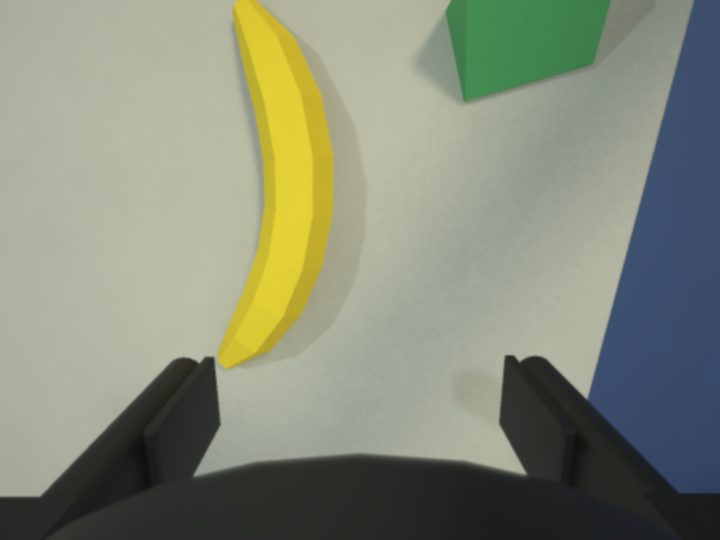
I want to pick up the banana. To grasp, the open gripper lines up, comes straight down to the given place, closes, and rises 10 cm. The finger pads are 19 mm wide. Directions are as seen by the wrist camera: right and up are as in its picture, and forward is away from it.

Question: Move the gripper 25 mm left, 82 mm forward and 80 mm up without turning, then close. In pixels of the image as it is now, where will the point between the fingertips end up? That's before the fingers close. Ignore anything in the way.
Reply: [302, 156]

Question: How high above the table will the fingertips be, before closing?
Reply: 7 mm

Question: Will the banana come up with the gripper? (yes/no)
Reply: yes

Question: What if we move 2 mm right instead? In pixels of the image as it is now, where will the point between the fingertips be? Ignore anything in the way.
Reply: [367, 390]
